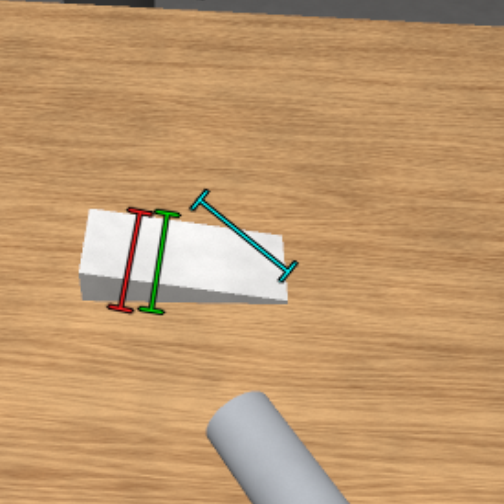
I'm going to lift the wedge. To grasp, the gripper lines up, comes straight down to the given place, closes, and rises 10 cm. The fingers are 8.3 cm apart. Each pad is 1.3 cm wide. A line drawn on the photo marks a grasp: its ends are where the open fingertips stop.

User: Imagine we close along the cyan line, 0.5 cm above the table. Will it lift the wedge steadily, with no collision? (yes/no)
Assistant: no
